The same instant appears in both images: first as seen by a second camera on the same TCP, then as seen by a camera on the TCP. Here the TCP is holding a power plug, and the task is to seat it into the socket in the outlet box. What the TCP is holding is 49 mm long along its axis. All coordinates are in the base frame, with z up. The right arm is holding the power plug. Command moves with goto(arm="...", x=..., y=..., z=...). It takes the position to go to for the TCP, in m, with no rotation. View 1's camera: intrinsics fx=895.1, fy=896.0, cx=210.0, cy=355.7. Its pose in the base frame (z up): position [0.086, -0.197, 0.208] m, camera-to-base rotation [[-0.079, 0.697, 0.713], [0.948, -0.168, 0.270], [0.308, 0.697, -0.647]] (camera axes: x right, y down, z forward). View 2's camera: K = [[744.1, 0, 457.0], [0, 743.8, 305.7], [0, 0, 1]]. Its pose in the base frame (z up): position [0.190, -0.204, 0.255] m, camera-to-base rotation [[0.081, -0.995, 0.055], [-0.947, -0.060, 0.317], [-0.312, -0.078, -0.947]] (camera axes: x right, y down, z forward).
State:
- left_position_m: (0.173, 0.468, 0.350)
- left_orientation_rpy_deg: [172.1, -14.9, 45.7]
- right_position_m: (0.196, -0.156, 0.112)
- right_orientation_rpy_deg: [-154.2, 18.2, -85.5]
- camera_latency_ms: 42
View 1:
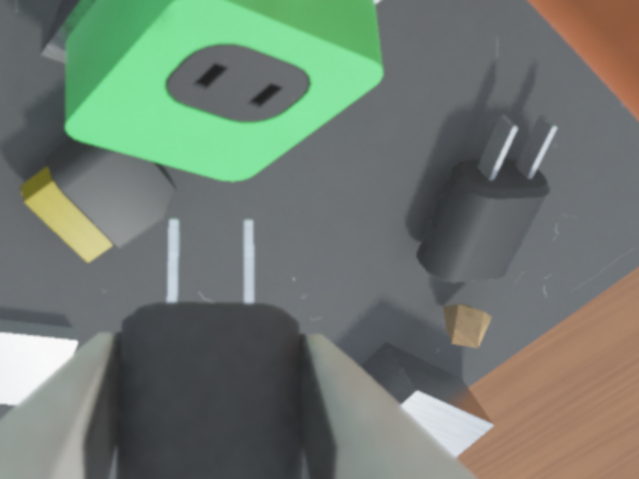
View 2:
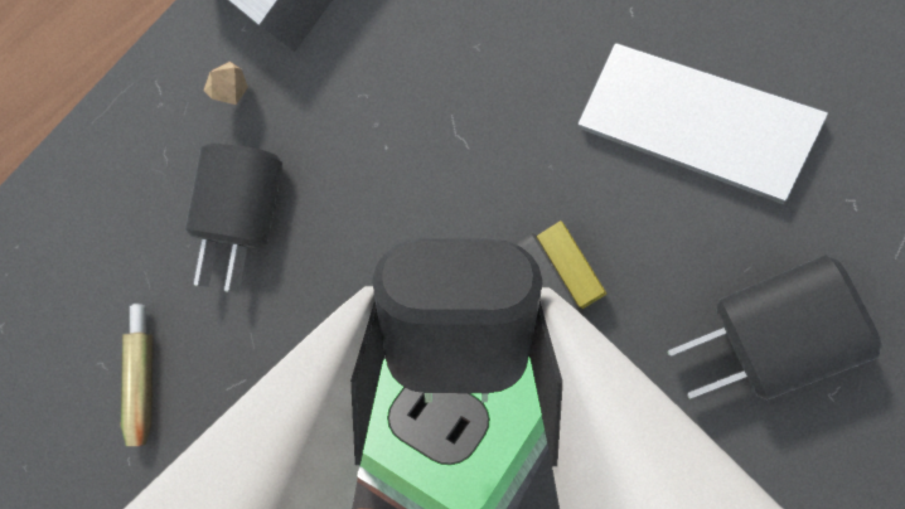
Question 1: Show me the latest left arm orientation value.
[172.1, -14.9, 45.7]
